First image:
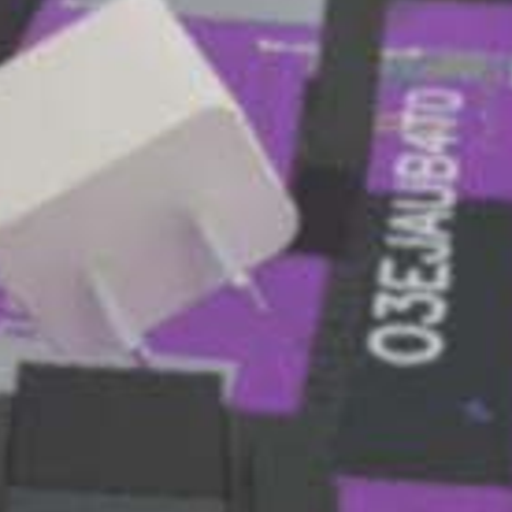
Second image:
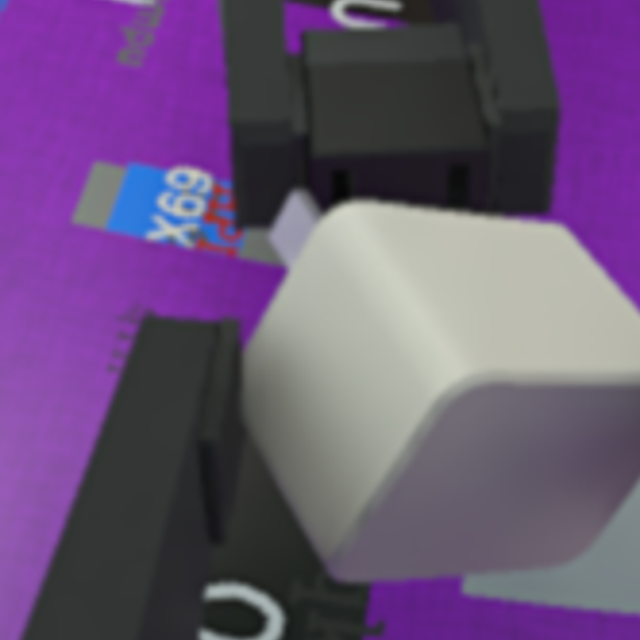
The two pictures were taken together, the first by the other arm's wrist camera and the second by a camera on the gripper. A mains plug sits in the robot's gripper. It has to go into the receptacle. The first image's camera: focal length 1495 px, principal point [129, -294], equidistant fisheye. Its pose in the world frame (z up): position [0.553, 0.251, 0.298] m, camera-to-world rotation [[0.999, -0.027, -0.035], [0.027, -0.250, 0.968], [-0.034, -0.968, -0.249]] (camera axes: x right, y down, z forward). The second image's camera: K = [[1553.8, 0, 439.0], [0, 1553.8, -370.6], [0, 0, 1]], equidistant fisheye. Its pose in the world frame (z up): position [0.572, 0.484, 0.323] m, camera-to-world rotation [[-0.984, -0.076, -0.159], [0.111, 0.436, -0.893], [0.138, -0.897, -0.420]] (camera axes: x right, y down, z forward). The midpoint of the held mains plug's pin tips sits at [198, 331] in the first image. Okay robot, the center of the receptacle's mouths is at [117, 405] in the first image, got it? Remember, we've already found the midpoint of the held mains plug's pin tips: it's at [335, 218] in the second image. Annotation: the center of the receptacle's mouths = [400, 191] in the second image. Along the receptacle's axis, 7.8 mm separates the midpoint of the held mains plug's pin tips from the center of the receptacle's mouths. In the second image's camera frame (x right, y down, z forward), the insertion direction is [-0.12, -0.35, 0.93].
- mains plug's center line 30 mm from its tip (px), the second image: [473, 414]
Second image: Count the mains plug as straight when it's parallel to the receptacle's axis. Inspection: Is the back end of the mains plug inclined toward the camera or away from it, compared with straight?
The back end is inclined 2.7° away from the camera.
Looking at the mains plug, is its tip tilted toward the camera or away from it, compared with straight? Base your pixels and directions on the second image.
toward
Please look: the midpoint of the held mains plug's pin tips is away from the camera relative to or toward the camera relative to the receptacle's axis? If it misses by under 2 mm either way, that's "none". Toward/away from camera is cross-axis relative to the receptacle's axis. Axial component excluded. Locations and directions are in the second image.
toward
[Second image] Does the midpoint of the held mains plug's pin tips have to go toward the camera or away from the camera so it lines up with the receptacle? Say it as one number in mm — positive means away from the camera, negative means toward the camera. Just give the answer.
4.3
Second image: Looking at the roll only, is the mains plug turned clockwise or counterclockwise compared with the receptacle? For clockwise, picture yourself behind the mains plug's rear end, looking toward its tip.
clockwise
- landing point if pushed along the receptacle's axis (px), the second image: [330, 171]
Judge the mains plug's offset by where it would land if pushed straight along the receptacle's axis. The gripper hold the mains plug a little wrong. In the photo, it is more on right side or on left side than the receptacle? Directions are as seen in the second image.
Left side
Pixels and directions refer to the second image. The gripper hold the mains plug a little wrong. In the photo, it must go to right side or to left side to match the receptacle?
Right side
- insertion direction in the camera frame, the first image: [-0.02, 0.34, -0.94]
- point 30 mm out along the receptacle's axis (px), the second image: [433, 392]
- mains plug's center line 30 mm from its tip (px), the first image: [103, 162]
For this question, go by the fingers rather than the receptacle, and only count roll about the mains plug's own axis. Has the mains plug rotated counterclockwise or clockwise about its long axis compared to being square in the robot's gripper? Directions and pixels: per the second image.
clockwise
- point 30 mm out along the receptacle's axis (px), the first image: [125, 217]
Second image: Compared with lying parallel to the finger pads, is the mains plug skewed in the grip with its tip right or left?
left
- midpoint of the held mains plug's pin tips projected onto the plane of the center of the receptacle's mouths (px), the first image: [199, 385]
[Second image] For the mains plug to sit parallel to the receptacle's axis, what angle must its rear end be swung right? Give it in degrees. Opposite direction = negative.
-20.5
